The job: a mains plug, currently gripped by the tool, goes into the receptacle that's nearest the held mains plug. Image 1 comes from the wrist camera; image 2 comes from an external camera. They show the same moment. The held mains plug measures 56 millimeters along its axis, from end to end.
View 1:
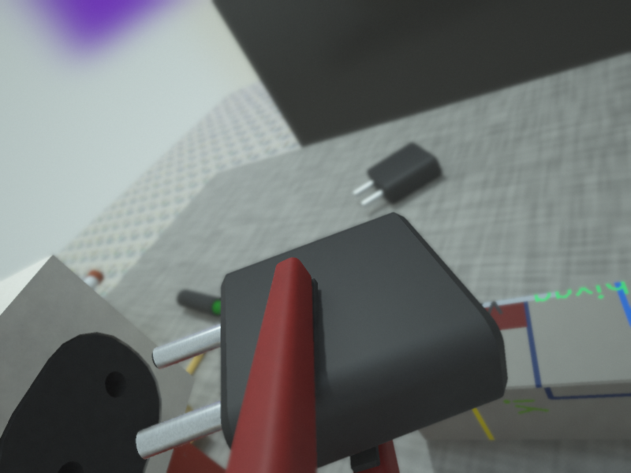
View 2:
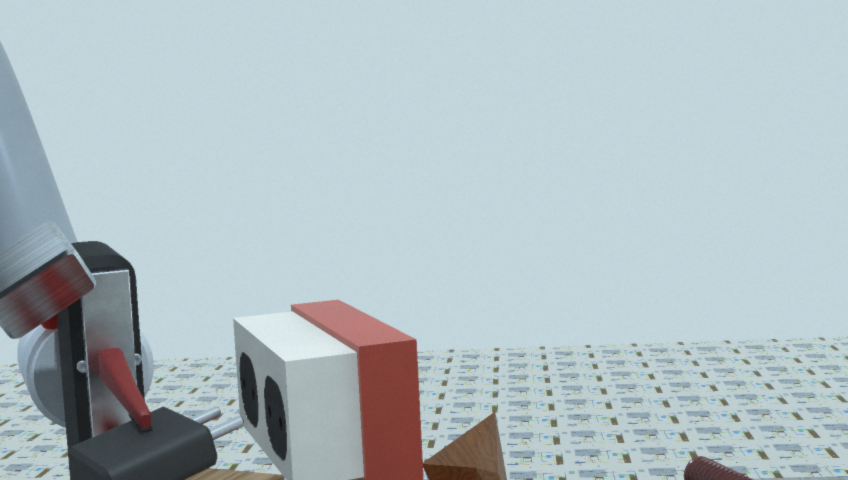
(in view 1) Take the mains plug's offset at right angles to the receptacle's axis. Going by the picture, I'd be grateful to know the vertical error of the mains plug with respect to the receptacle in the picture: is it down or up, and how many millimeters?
Up, 2.0 mm

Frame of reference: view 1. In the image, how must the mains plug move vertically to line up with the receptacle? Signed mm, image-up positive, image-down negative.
-2.0 mm

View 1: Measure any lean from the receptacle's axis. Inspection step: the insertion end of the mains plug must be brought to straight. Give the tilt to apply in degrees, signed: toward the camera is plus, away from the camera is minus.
-20°

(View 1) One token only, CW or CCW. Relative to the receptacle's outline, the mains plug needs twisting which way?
CCW

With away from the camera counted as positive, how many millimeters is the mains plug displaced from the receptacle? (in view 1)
-2.5 mm

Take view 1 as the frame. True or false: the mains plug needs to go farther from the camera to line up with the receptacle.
True

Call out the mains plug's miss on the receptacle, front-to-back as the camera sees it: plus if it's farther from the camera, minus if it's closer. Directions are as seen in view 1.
-2.5 mm

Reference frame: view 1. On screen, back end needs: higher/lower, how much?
Lower, 3°

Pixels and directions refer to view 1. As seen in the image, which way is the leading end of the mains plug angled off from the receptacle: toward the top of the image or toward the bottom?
bottom

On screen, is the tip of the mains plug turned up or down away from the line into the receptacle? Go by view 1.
down
